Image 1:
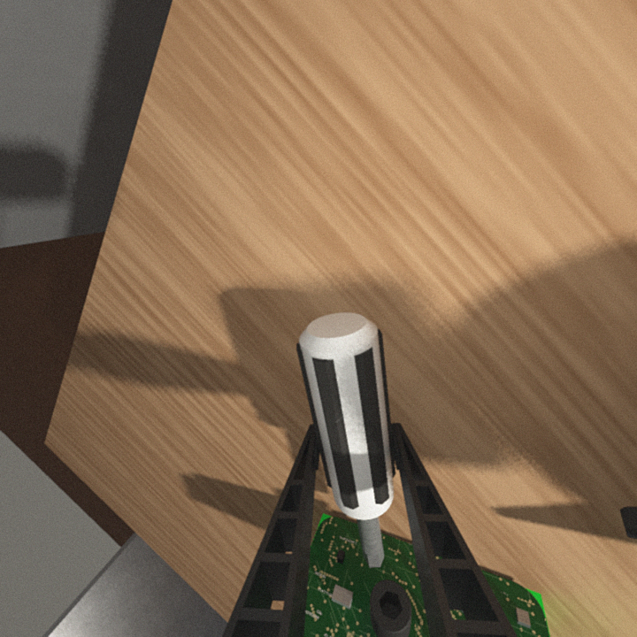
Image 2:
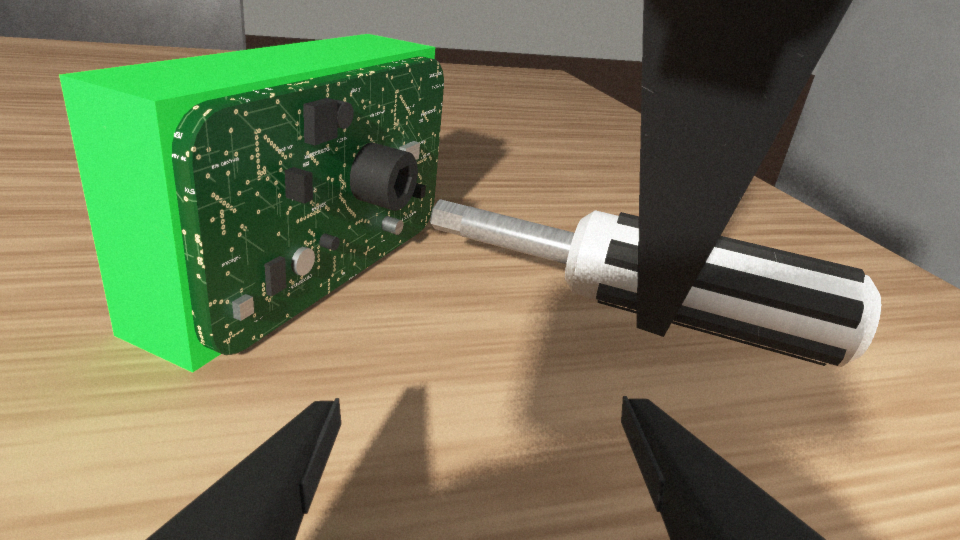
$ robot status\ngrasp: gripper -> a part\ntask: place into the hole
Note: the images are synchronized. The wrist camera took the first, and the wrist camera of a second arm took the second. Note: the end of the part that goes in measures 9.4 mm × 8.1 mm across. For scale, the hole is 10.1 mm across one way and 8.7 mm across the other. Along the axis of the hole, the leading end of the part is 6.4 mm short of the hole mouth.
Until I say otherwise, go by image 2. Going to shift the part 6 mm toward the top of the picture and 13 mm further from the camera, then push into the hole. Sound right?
Not yet. That move goes the wrong way. Tilt the part's back end 4 deg nearer to the camera, pivoting on its leading end. Turn it 18 deg clockwise, as seen from its back end. Move the part 6 mm toward the top of the picture and 13 mm nearer to the camera. Then slide it straight in.
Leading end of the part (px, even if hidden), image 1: x=373, y=557
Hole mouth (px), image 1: x=390, y=604
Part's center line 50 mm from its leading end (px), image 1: x=361, y=481
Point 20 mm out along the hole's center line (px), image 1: x=390, y=579
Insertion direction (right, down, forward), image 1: [0.09, 0.91, 0.41]
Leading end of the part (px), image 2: x=435, y=213
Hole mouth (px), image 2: x=403, y=182
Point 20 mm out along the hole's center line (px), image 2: x=465, y=199
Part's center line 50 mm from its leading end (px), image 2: x=597, y=255
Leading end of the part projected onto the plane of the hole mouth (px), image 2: x=417, y=208
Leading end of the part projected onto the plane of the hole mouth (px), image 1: x=374, y=565

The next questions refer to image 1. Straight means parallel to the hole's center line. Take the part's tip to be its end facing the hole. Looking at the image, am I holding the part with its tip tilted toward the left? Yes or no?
No

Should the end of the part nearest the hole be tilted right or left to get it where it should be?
left

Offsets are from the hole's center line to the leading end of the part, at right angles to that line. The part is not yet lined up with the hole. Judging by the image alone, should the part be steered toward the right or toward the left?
Toward the right

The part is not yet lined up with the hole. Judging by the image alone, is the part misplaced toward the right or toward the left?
Toward the left
